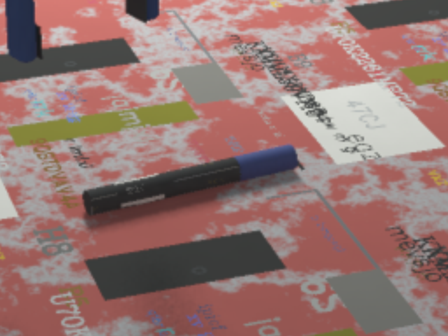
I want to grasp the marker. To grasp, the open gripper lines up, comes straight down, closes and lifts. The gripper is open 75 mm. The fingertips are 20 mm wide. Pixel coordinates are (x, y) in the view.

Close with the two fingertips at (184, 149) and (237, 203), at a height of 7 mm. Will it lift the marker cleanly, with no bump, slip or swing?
Yes
